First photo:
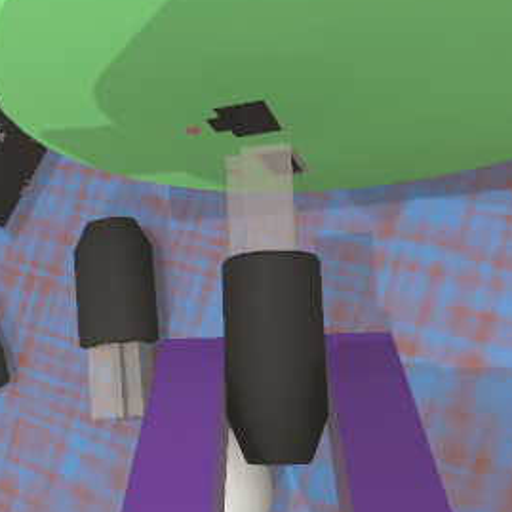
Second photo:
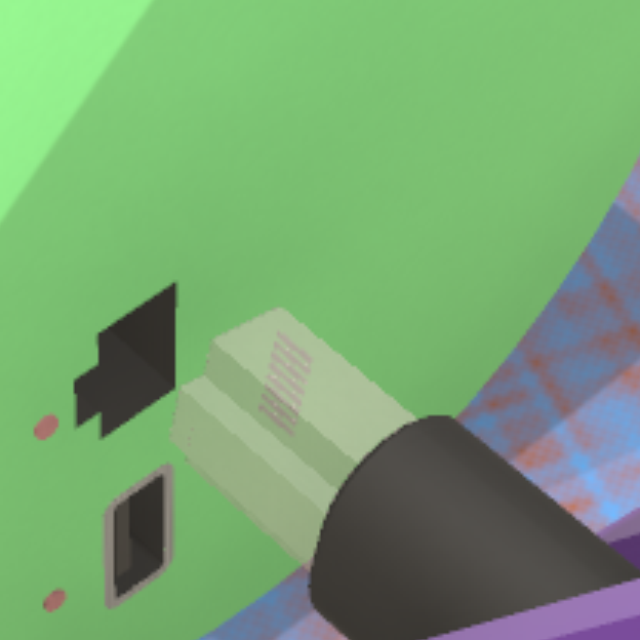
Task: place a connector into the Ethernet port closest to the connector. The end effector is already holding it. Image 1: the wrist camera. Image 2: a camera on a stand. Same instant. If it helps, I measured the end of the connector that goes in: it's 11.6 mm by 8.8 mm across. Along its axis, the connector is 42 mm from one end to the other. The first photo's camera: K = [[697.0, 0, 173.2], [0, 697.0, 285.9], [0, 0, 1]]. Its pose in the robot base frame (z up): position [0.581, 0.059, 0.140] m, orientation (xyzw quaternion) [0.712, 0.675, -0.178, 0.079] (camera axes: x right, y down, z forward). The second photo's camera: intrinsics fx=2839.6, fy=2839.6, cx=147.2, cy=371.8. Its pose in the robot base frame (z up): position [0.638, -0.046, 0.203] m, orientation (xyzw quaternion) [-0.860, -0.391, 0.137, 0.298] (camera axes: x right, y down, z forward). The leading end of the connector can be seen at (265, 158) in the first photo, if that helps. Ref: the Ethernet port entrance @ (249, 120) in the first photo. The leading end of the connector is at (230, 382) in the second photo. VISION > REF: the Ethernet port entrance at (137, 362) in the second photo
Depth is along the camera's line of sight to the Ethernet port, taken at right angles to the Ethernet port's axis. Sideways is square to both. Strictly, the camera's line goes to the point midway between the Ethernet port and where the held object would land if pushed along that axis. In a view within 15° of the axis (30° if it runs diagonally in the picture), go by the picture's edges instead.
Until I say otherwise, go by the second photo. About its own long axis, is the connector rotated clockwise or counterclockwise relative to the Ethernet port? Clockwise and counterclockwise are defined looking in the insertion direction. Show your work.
Across its tip, its midline runs from (184, 406) to (274, 360)
Matched to the Ethernet port, that would run from (183, 415) to (276, 350)
So it's rolled about 13° clockwise
So: clockwise
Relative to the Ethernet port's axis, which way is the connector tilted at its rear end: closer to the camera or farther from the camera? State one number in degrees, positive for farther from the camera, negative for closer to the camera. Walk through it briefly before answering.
If it were straight, the connector would be seen about 63° from end-on
It's seen about 62° from end-on
Its rear end leans 63 - 62 = 1° closer to the camera, so its tip points farther from the camera
So: -1
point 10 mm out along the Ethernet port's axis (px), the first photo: (252, 186)
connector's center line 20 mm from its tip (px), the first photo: (272, 298)
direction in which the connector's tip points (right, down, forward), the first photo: [-0.02, -0.98, 0.17]
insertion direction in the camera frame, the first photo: [-0.03, -0.99, 0.15]
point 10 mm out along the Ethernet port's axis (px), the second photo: (231, 446)
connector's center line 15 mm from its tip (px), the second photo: (379, 510)
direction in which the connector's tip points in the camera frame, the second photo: [-0.66, -0.57, 0.49]
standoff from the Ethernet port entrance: 6.8 mm
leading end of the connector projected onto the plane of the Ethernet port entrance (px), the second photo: (165, 325)
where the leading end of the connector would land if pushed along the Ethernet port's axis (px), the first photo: (263, 112)
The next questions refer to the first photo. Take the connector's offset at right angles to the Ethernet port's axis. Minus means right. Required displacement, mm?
2.1 mm
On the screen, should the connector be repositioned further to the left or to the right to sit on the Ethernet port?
It should be repositioned further to the left.
